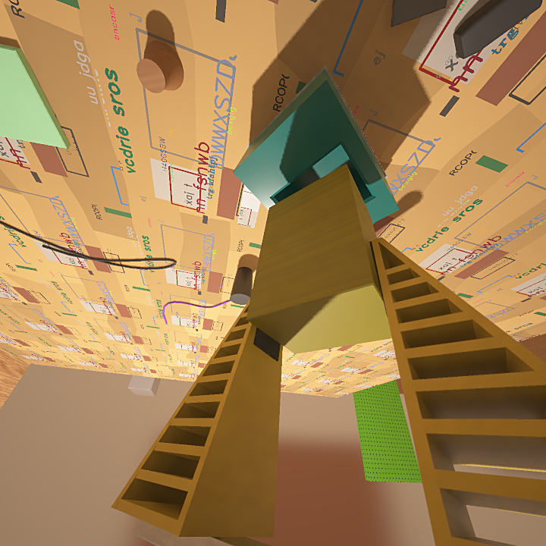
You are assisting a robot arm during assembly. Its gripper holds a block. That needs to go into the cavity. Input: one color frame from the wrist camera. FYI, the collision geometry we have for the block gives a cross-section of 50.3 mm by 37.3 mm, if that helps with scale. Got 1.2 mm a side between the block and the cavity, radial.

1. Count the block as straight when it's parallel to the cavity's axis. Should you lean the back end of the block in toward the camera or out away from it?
toward
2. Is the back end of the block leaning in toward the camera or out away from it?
away
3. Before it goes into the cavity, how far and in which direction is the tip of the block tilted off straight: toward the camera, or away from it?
3° toward the camera
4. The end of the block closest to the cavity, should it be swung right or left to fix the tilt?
It should be swung right.
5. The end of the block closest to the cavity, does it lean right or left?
It leans left.
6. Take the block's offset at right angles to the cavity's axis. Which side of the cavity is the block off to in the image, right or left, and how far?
Left, 1.4 mm
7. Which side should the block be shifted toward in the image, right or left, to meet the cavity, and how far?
Right, 1.4 mm
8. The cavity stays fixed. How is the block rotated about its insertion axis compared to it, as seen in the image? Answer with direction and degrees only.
clockwise 7 degrees
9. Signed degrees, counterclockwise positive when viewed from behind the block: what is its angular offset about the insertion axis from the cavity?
-7
